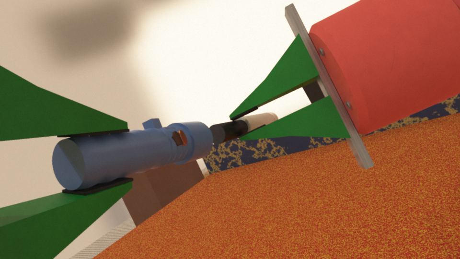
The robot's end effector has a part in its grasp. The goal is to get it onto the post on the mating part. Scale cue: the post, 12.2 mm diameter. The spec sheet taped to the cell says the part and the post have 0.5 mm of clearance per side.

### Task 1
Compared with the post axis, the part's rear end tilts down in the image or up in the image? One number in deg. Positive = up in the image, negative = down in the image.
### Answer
2

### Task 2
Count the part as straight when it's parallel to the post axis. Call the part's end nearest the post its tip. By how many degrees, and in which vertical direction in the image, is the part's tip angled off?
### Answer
2° down

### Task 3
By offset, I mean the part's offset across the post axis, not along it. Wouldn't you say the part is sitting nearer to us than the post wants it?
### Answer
Yes

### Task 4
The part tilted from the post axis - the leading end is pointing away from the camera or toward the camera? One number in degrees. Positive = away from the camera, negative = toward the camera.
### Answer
0

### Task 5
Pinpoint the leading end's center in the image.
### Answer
[197, 139]

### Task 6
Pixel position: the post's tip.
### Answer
[216, 134]

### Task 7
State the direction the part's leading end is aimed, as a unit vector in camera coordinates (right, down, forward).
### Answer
[0.45, -0.07, 0.89]

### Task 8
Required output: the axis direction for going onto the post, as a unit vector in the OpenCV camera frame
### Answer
[0.44, -0.11, 0.89]

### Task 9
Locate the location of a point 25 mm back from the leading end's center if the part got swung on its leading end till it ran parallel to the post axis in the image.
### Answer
[166, 147]

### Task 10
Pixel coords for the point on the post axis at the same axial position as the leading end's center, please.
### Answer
[193, 140]
